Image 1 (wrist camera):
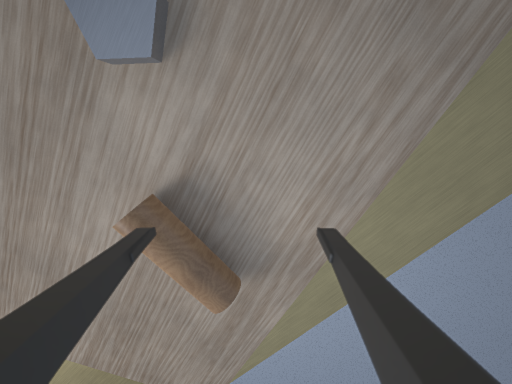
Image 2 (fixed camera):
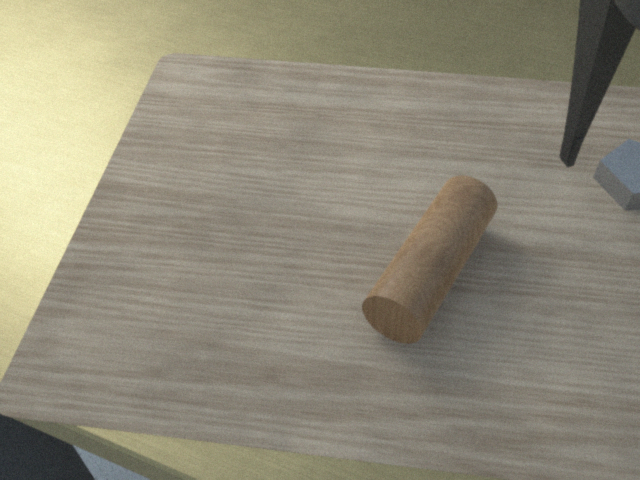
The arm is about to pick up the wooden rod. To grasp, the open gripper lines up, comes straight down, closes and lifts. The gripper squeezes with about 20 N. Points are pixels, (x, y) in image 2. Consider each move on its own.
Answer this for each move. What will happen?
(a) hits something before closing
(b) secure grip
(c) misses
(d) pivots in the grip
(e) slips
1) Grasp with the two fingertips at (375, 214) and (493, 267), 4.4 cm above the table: c
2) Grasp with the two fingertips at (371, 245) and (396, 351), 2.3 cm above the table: e
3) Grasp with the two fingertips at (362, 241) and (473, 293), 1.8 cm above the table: b
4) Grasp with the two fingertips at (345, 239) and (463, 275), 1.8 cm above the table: b
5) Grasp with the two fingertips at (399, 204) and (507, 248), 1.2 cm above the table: b
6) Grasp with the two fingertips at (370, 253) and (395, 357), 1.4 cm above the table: e
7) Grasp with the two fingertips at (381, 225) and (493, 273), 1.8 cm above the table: b
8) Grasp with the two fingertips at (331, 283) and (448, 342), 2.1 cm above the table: b
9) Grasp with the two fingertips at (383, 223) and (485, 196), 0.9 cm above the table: e
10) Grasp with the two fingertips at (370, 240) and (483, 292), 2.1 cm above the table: b
